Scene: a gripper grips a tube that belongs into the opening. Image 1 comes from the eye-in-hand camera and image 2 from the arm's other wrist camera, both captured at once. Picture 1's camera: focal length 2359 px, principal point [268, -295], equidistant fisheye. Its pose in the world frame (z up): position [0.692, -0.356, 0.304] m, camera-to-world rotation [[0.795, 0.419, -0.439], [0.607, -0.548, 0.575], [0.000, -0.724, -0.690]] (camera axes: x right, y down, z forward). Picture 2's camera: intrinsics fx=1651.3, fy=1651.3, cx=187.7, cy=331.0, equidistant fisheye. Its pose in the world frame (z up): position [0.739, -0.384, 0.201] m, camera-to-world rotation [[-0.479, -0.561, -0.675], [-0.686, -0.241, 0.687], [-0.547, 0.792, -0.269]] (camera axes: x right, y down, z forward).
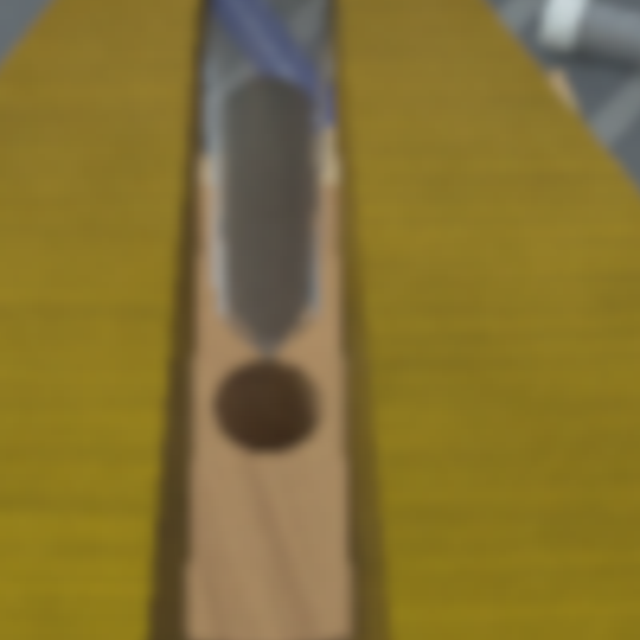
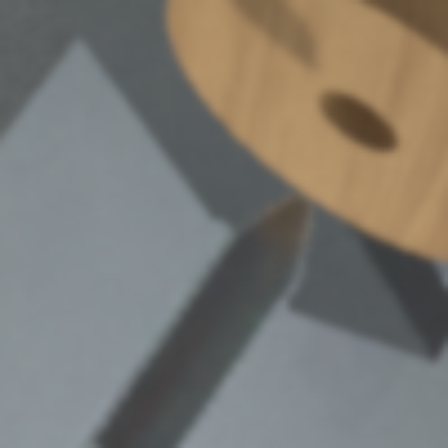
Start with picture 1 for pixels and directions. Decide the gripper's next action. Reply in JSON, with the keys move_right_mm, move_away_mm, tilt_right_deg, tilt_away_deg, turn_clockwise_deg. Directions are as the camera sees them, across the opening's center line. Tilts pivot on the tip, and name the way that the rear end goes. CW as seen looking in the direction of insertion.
{"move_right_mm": 0.0, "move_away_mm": 0.0, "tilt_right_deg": 0, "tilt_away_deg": 0, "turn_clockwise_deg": 0}
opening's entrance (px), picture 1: [267, 406]
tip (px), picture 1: [268, 346]
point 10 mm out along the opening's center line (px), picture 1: [267, 345]
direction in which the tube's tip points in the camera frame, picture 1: [0.00, 0.72, 0.69]
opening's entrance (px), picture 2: [357, 122]
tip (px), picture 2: [305, 197]
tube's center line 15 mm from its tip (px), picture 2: [222, 319]
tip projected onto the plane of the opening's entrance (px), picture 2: [357, 121]
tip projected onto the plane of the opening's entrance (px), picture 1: [268, 406]

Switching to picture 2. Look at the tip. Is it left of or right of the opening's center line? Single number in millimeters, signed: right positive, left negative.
0.0
